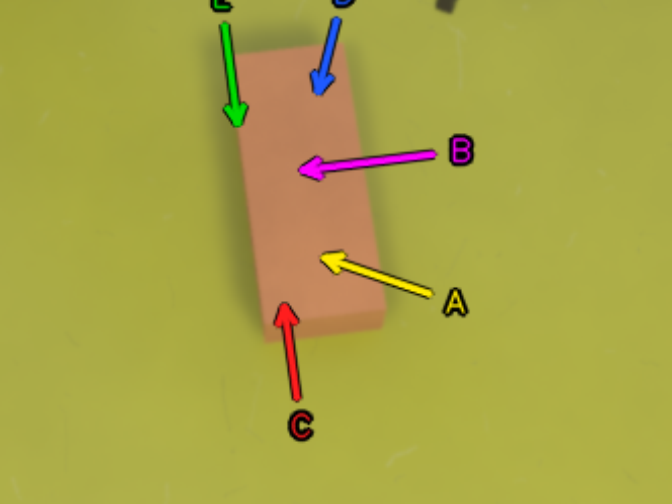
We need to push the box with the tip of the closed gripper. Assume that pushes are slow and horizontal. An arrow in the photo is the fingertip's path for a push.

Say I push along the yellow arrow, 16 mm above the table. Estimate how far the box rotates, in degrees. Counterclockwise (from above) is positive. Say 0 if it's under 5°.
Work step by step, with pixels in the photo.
The push goes from (429, 293) to (324, 257).
In the photo, it goes mostly left.
The center of mass is at (304, 190).
The push's line passes below the center of mass.
Pushing left, below the center of mass, turns it clockwise.
Answer: -18
